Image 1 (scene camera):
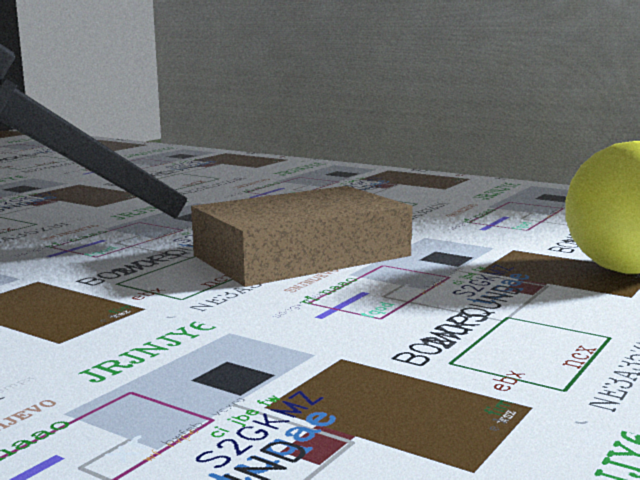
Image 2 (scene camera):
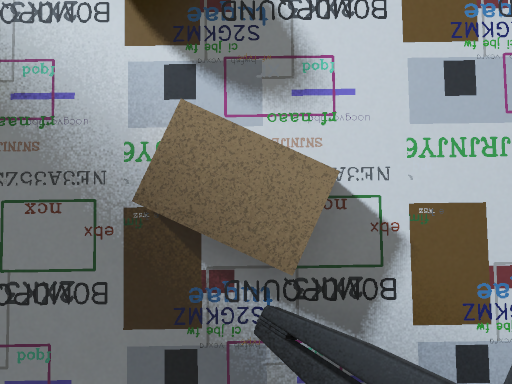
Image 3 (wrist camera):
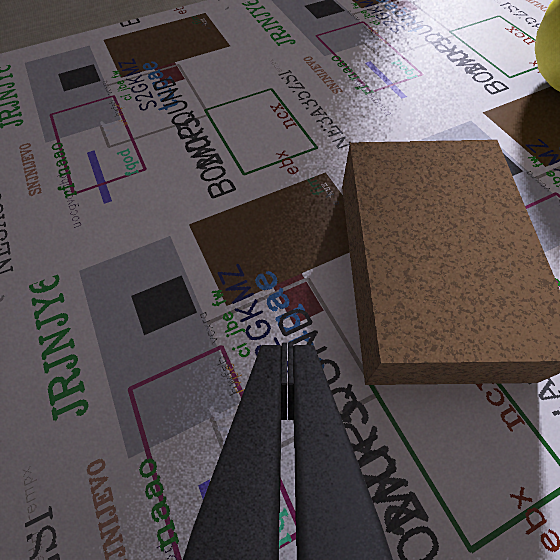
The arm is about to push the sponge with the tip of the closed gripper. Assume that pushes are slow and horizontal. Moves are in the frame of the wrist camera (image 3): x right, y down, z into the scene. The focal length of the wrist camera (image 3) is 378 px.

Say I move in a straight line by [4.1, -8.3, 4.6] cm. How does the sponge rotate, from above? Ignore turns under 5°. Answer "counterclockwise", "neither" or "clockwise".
clockwise

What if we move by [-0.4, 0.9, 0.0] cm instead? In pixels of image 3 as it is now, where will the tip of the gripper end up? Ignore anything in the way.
[276, 385]

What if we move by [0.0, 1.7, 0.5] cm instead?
[287, 405]
